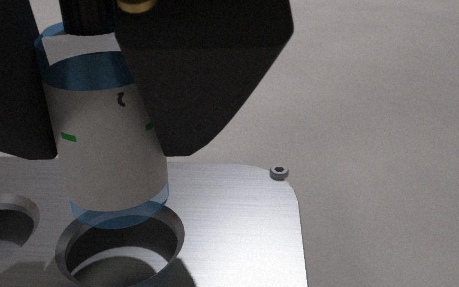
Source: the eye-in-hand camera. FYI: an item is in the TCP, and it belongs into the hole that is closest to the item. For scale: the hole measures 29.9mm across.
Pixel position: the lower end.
(121, 201)
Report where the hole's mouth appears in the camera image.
(121, 238)
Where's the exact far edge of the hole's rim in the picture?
(116, 204)
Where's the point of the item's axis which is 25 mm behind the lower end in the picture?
(109, 119)
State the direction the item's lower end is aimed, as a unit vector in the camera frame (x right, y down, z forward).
[0.02, 0.89, 0.45]
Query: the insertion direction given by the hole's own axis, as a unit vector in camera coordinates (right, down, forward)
[0.02, 0.89, 0.46]
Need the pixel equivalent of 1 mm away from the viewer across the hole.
2.5
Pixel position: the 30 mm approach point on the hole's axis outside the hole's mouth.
(105, 141)
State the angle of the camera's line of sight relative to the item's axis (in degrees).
53.7°
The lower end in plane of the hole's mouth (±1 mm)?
No
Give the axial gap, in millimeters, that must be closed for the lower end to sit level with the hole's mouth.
7.5 mm
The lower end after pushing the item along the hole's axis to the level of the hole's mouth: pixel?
(124, 222)
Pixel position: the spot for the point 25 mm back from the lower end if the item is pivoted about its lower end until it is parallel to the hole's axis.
(108, 119)
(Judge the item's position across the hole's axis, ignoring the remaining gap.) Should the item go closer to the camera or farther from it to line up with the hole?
Closer
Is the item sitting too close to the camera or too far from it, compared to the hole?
Too far
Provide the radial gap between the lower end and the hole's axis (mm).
6.2 mm
